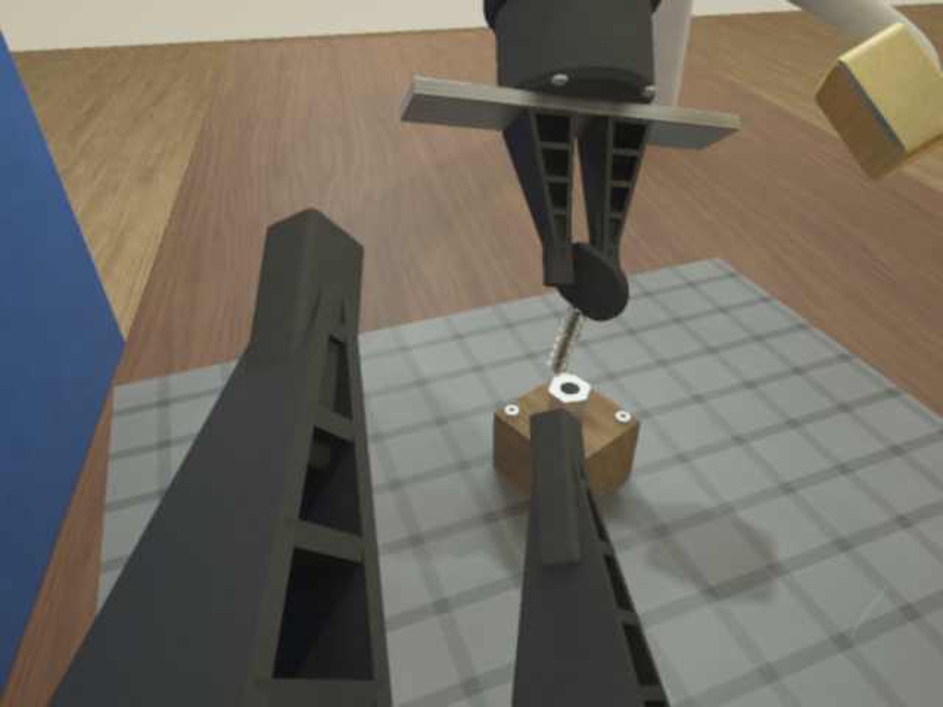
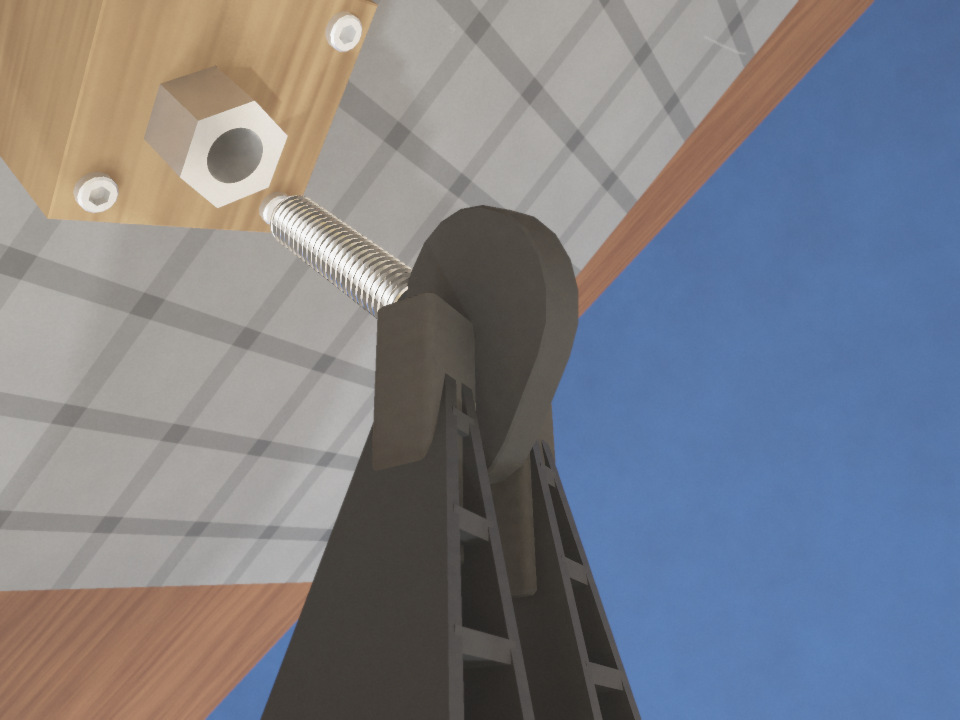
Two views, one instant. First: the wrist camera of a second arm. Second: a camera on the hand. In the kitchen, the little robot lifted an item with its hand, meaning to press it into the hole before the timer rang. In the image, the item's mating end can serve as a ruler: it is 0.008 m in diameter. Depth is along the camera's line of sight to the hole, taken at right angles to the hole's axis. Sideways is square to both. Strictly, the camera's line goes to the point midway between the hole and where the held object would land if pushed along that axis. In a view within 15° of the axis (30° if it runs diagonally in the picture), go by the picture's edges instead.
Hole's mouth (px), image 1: [569, 388]
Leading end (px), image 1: [556, 367]
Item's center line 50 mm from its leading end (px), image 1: [595, 264]
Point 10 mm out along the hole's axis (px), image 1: [571, 369]
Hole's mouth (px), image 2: [235, 156]
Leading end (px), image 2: [293, 219]
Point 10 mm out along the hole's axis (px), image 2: [270, 190]
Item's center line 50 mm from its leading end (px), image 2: [513, 381]
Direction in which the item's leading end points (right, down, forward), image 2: [-0.62, -0.45, 0.64]
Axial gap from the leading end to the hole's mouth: 1.1 cm
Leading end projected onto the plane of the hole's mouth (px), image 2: [254, 181]
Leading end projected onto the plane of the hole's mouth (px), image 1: [555, 388]
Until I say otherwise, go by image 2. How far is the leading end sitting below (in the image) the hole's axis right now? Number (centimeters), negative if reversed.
0.1
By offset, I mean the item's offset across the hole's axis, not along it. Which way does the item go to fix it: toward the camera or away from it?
Toward the camera, 6 mm.
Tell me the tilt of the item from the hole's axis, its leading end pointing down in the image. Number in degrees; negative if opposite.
5
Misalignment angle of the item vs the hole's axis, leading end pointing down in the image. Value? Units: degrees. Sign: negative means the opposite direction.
5
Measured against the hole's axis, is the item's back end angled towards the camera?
Yes
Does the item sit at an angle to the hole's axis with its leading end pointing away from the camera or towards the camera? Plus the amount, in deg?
Away, 11°
